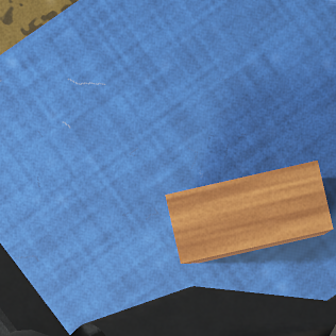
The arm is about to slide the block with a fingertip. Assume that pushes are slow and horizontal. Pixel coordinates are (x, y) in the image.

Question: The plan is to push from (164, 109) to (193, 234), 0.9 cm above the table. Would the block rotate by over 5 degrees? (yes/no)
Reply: yes
